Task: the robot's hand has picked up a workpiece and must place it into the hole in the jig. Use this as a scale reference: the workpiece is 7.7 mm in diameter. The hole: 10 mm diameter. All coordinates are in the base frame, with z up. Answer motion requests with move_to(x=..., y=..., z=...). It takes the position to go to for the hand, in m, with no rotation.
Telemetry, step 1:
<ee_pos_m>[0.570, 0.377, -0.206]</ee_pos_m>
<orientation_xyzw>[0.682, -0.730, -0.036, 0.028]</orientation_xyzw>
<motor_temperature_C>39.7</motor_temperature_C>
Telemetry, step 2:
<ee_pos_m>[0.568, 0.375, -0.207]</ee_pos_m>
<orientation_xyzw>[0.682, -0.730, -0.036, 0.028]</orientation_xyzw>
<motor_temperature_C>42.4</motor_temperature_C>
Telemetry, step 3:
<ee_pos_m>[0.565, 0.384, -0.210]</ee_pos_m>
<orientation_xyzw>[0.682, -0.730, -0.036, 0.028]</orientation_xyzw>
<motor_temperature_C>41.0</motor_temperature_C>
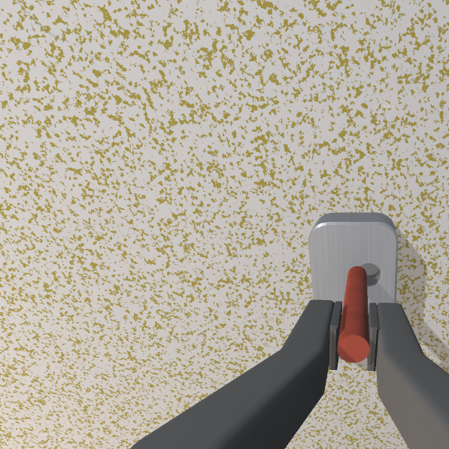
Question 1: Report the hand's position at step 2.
[0.568, 0.375, -0.207]

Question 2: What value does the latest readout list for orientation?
[0.682, -0.730, -0.036, 0.028]

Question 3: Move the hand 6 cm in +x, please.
move_to(x=0.625, y=0.384, z=-0.210)

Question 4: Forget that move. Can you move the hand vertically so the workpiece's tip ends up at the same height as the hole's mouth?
move_to(x=0.565, y=0.384, z=-0.211)
